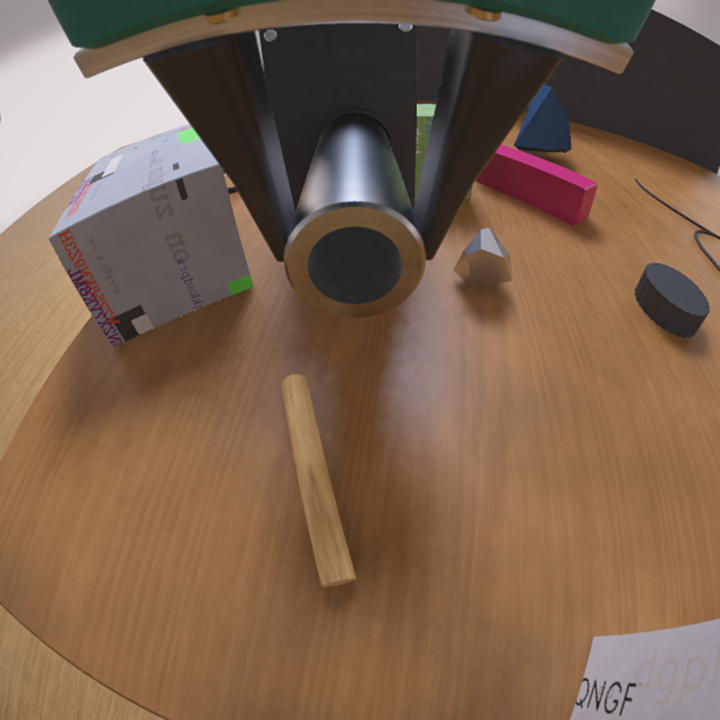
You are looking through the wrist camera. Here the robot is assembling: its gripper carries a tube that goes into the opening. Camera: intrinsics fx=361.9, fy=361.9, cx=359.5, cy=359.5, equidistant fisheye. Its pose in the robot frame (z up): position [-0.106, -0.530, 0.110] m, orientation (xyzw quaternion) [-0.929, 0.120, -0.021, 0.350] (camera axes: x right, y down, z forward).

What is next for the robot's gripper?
Move the tube 1.0 mm right. Then push it straight in.
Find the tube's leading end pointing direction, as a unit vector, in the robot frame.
[0.22, 0.98, 0.00]
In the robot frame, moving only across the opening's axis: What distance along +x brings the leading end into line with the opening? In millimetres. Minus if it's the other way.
0.9
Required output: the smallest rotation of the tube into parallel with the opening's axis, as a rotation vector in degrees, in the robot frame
[0, 0, 0]
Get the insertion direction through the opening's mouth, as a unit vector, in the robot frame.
[0.22, 0.98, 0.00]
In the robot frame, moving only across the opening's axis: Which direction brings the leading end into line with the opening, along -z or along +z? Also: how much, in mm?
0.1 mm -z
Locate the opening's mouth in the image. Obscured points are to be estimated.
(355, 145)
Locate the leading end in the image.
(353, 147)
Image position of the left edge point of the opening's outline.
(320, 147)
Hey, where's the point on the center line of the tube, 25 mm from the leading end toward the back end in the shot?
(353, 162)
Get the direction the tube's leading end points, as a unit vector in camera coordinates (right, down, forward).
[-0.02, -0.75, 0.66]
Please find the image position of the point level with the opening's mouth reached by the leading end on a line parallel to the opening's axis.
(353, 145)
